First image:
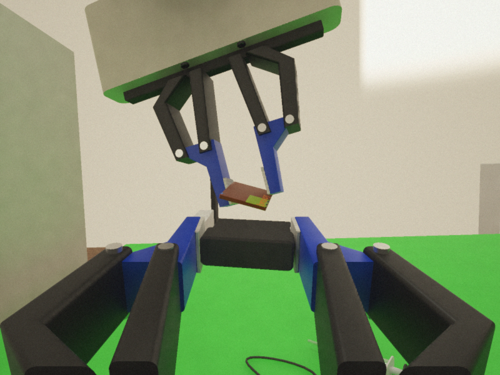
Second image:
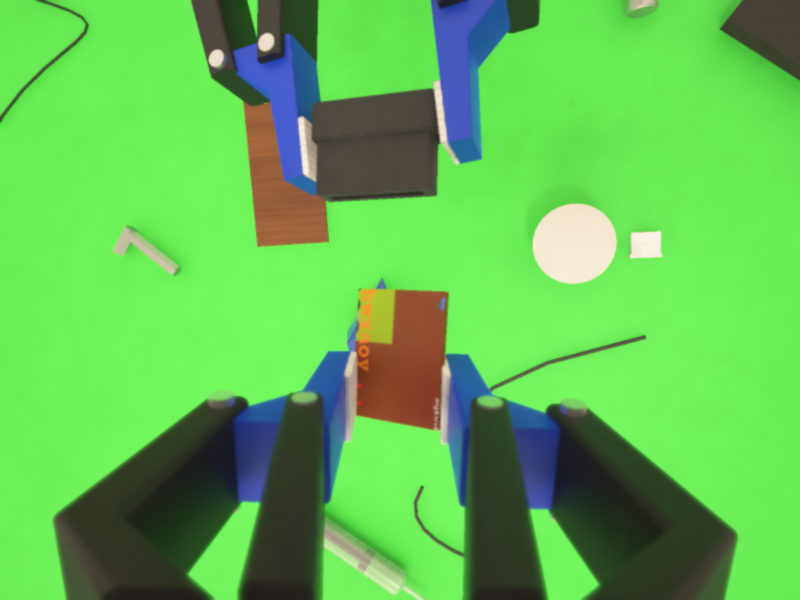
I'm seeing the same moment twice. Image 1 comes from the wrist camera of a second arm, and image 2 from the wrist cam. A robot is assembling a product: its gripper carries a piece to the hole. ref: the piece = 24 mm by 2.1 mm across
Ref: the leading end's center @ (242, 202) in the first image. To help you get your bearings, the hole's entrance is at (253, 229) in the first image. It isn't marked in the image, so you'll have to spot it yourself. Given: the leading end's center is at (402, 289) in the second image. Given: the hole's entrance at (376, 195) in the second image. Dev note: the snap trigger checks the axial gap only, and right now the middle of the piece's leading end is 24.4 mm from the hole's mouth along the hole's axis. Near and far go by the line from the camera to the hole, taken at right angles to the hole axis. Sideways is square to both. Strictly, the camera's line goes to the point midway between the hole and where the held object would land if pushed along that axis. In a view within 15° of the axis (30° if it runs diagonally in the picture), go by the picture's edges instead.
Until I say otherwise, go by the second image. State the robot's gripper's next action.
Tilt the piece's tail end 2° right, pivoting on its leading end. Roll it 13° clockwise, as seen from its tail end. Shift the piece 7.0 mm left and 6.3 mm farther from the camera. Then slide it straight in.
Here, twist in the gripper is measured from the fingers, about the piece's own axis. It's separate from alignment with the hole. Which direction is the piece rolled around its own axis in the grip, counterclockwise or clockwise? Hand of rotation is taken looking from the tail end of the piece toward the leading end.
Counterclockwise
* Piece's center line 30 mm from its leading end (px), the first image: (252, 188)
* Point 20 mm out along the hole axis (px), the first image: (258, 213)
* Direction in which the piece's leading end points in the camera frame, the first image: [-0.18, 0.24, -0.95]
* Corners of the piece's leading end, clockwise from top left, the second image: (358, 288), (445, 291), (449, 291), (363, 288)
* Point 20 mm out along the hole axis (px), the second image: (374, 273)
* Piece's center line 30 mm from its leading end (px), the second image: (394, 413)
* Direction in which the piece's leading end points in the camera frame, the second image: [0.06, -1.00, 0.01]
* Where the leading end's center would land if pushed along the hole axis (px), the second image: (404, 190)
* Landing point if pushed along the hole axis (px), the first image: (233, 219)
